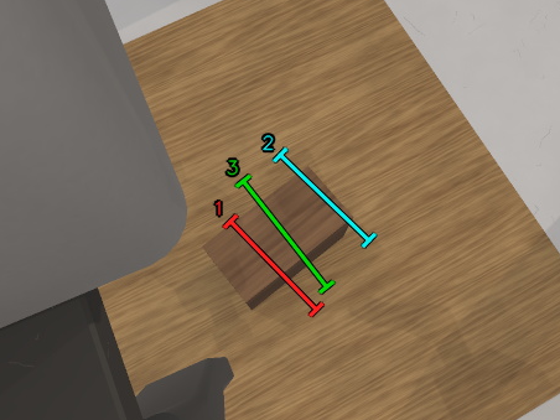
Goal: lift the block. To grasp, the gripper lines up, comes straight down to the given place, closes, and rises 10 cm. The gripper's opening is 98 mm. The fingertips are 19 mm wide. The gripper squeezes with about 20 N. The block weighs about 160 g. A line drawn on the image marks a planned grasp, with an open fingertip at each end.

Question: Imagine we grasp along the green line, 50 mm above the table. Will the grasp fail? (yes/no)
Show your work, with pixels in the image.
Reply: Open fingertips: [243, 181] and [326, 286]
Way in: clear.
The fingers overlap it by 4 mm from their tips.
Width at the pads: 50 mm
Once gripped, the pads press on it head-on.
Weight: about 160 g
Center of mass: [278, 241], 4 mm horizontally from the middle of where it's gripped
The pads can hold that.
Answer: no
